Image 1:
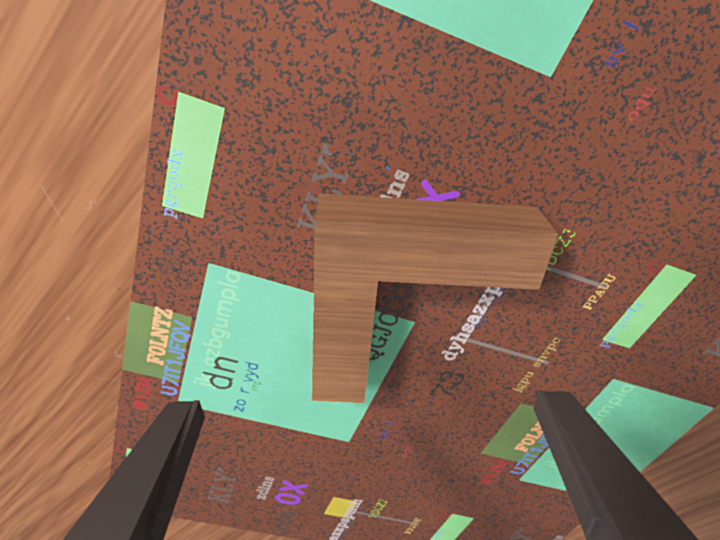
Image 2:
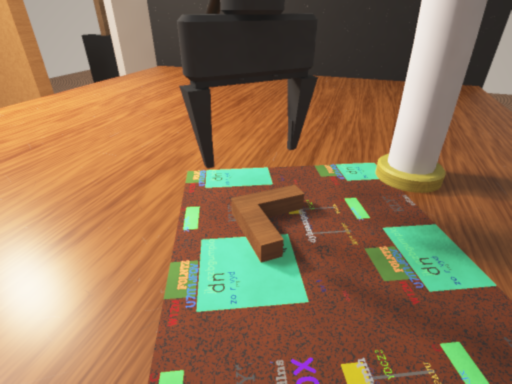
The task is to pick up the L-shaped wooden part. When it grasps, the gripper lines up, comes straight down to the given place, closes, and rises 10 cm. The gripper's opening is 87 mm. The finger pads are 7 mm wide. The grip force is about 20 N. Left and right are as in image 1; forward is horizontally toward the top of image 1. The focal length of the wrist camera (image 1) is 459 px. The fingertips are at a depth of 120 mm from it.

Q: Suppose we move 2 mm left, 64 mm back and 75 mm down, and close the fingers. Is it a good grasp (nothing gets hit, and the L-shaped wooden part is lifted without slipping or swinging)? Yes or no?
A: Yes
